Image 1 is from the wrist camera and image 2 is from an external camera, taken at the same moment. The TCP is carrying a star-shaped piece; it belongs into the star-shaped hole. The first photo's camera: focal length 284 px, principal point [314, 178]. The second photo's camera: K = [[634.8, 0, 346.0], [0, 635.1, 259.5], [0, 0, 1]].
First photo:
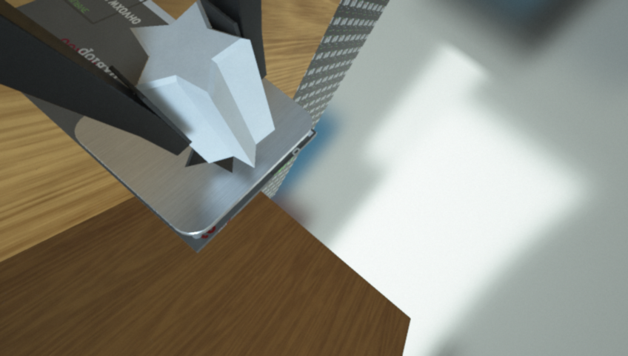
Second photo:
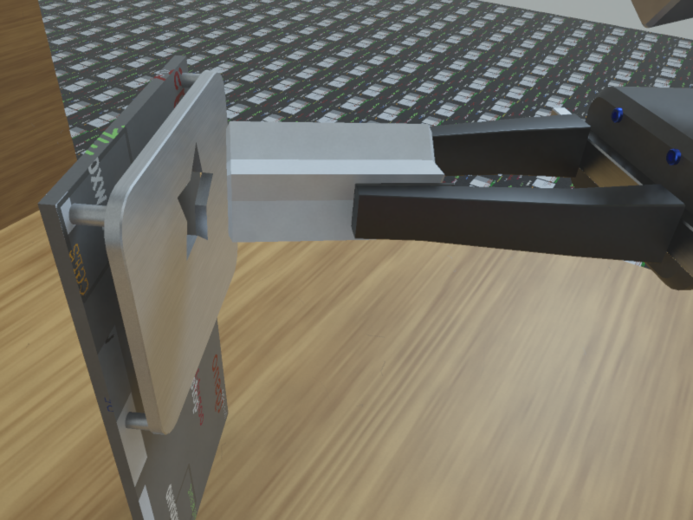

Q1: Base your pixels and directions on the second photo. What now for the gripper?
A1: Tilt the star-shaped piece's back end 5° down in the image and 14° towards the camera, pivoting on its tip. Roll it 3° counterclockwise, as seen from its back end. Shift the star-shaped piece 6.5 mm down in the image and 11.1 mm away from the camera. Then slide it straight in.
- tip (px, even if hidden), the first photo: [238, 137]
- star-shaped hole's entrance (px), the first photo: [214, 143]
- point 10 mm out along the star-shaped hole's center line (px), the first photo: [212, 133]
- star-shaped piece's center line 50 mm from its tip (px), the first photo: [200, 75]
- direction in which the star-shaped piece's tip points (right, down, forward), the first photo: [-0.01, 0.27, 0.96]
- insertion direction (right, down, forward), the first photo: [-0.21, 0.41, 0.89]
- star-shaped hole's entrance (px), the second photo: [197, 203]
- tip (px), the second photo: [227, 184]
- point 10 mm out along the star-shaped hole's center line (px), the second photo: [227, 205]
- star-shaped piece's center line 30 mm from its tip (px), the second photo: [325, 184]
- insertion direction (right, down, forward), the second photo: [-0.99, -0.08, 0.06]
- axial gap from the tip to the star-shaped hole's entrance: 12.3 mm
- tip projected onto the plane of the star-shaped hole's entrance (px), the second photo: [187, 181]
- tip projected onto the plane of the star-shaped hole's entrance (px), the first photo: [238, 149]
